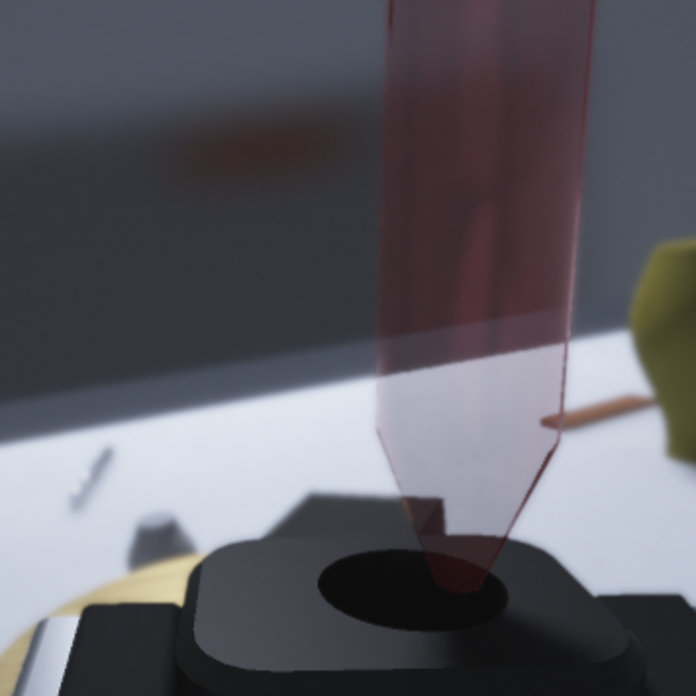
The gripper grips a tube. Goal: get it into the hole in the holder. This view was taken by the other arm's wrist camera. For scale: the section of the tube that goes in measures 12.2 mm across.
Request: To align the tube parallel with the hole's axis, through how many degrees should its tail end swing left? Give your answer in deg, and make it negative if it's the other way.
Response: 0
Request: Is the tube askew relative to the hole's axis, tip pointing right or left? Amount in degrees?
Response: 0°
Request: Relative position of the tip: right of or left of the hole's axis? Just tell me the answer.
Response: Right
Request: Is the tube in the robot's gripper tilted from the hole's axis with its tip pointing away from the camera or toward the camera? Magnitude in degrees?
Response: 0°
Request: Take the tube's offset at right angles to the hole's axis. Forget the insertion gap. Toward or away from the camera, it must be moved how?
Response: Away from the camera
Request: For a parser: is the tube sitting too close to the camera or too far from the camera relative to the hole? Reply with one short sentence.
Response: It is too close to the camera.
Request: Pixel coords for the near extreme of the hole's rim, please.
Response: (406, 630)
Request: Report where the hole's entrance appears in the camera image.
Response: (411, 585)
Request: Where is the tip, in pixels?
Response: (457, 583)
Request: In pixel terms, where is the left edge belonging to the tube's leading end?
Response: (435, 581)
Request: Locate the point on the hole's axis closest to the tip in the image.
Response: (411, 573)
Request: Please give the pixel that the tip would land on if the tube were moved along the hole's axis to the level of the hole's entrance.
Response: (456, 595)
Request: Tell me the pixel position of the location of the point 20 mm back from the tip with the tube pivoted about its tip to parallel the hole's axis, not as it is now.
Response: (470, 296)
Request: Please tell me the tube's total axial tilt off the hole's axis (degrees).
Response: 0
